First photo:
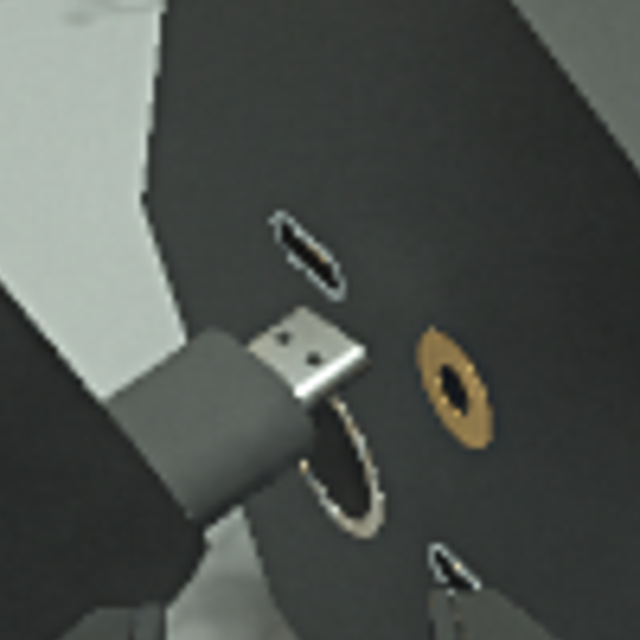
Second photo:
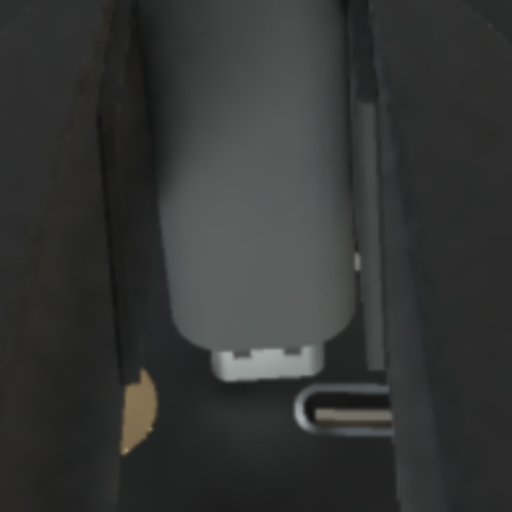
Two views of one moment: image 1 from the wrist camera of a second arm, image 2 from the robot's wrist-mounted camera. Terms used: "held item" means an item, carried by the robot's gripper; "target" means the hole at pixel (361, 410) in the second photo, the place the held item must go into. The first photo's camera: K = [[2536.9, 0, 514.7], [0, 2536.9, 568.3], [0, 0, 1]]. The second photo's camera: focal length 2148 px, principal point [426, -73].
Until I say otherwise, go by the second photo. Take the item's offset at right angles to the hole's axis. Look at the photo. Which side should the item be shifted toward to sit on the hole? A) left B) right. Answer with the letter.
B
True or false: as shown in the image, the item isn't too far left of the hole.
False
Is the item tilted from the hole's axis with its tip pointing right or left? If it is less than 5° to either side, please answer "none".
right
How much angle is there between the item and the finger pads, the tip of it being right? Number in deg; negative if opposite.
0
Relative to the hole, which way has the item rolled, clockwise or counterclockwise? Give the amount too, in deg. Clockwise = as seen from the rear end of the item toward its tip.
counterclockwise, 2°
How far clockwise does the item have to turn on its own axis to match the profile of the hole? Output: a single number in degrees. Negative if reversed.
2
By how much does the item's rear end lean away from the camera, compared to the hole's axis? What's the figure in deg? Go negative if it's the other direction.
7
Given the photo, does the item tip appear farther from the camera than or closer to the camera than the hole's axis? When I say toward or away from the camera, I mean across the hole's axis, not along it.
farther
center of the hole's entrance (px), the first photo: [308, 254]
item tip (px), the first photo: [337, 337]
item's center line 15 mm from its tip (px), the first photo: [176, 449]
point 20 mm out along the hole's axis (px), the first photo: [71, 357]
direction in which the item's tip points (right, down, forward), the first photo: [0.74, -0.57, 0.36]
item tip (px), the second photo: [269, 366]
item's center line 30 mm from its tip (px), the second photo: [247, 86]
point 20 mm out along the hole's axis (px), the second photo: [389, 270]
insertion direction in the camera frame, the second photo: [-0.12, 0.64, 0.76]
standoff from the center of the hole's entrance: 2 mm
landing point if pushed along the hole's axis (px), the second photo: [267, 379]
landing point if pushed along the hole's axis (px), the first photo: [361, 326]
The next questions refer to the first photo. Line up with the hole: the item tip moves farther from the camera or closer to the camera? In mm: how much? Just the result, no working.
farther, 4 mm
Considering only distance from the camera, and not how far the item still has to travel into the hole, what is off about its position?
It is too close to the camera
